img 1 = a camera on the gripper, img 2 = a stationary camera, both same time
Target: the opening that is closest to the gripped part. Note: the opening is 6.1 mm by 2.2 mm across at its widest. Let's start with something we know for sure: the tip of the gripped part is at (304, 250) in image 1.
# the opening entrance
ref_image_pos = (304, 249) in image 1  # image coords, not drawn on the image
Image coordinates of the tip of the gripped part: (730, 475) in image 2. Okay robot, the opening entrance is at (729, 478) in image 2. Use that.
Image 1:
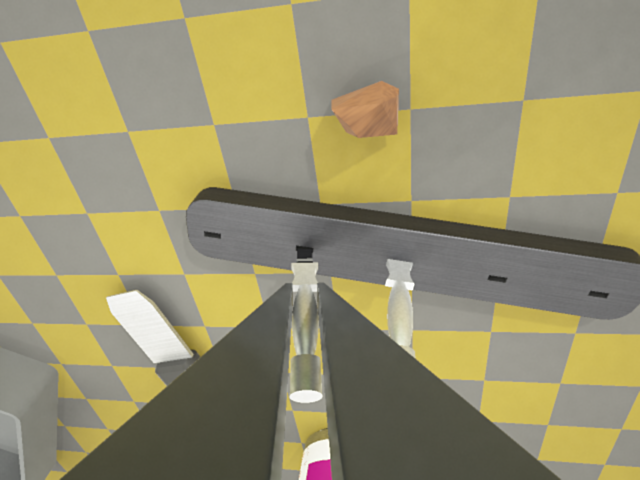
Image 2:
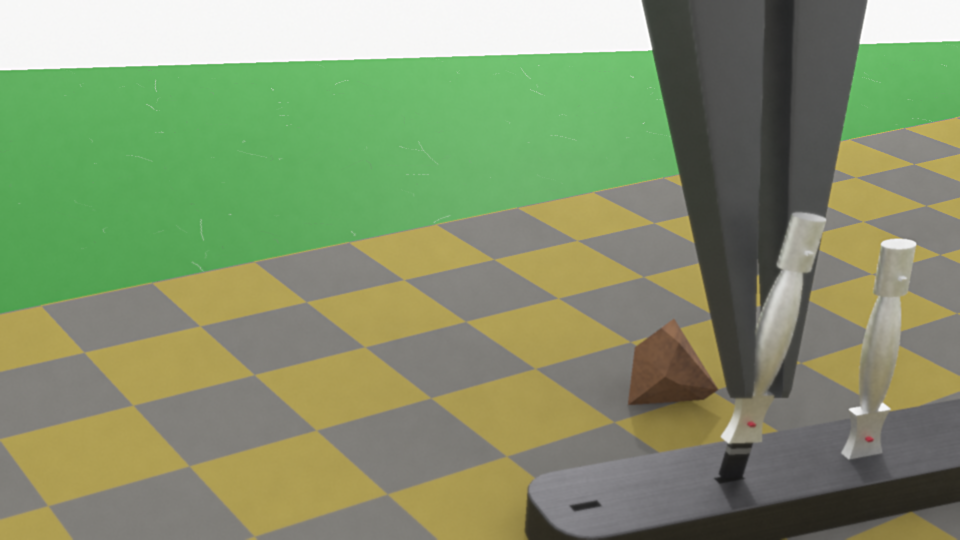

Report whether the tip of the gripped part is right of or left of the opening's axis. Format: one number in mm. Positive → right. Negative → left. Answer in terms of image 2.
0.2
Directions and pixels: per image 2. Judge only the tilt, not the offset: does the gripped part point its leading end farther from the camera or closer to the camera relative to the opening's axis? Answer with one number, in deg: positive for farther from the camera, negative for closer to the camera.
-6
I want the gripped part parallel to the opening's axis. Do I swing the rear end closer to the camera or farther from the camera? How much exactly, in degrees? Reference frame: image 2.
6° closer
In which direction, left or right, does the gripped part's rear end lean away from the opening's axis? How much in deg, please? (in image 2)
8° right
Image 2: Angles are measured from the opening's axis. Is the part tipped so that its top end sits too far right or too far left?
right
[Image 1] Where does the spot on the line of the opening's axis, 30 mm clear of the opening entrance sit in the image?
(286, 309)
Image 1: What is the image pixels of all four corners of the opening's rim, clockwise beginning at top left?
(296, 245), (313, 248), (312, 253), (295, 250)
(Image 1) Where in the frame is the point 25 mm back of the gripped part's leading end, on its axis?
(305, 300)
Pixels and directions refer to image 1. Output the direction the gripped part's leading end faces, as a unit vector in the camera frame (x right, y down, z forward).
[-0.04, -0.58, 0.81]
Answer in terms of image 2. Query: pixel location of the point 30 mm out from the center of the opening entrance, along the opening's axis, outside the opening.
(746, 349)
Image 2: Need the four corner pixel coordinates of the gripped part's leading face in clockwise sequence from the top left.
(718, 474), (738, 473), (742, 477), (722, 478)
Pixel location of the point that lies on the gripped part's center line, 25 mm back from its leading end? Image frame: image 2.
(763, 367)
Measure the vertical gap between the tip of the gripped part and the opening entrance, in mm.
0.6
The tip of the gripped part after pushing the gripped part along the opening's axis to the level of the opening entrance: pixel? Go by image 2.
(730, 478)
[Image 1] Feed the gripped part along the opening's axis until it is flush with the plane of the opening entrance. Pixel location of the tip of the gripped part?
(304, 249)
